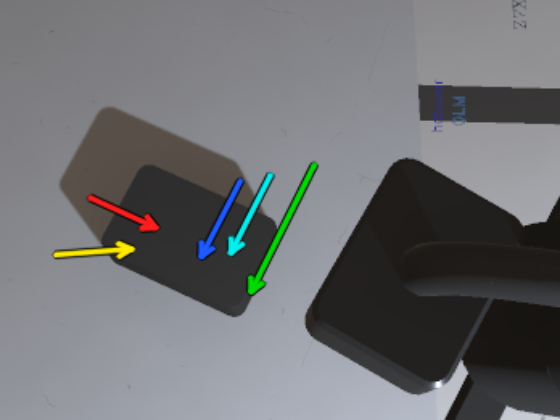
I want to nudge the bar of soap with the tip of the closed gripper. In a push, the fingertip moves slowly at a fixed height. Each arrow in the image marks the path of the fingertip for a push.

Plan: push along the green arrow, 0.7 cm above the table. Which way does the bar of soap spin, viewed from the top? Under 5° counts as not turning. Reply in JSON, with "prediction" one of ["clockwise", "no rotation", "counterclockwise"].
{"prediction": "clockwise"}
